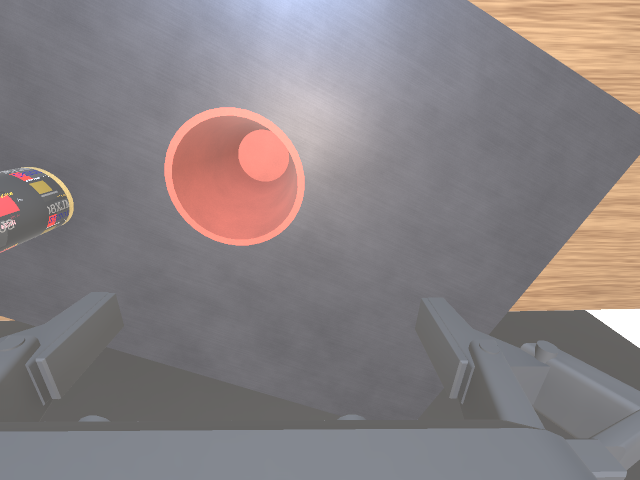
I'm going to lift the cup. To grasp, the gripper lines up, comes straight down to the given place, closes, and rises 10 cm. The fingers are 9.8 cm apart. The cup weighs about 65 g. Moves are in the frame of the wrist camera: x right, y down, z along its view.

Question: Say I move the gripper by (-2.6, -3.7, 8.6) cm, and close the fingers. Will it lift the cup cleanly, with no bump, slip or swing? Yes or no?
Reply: No

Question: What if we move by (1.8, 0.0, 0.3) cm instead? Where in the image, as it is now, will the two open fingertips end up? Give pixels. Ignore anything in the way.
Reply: (181, 307) and (466, 311)

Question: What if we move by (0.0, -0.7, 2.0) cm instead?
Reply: (154, 278) and (401, 283)

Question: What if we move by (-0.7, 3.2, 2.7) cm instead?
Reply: (146, 371) and (380, 372)
